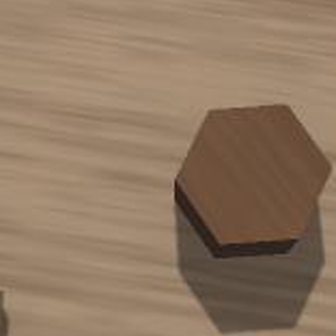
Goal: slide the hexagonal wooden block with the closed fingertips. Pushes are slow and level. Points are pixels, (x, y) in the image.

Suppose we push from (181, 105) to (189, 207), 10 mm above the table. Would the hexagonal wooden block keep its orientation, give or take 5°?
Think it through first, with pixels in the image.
In the image, it goes mostly down.
The center of mass is at (249, 184). Projected to the push's height, it's at (247, 190).
The push's line passes left of the center of mass.
Pushing down, left of the center of mass, turns it counterclockwise.
Answer: No
